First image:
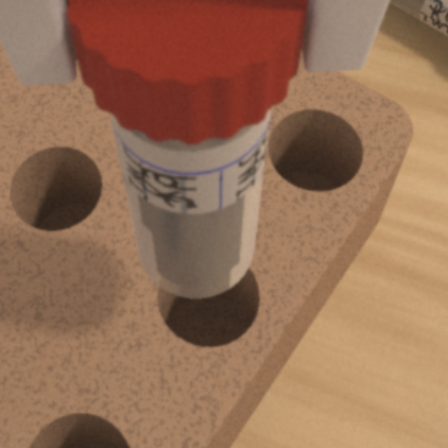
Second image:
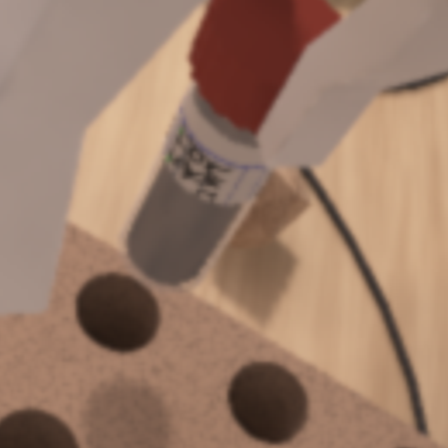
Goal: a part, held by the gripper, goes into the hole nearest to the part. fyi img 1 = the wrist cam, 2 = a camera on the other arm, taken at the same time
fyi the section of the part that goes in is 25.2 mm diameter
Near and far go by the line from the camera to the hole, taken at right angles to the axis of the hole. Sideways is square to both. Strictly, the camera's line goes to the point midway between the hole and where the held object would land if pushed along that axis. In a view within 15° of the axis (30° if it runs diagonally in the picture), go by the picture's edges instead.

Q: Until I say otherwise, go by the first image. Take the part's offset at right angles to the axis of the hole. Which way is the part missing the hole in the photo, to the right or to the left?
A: It's missing it to the left.
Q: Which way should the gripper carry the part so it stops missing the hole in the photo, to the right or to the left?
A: It should carry it to the right.
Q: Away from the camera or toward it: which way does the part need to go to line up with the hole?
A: away
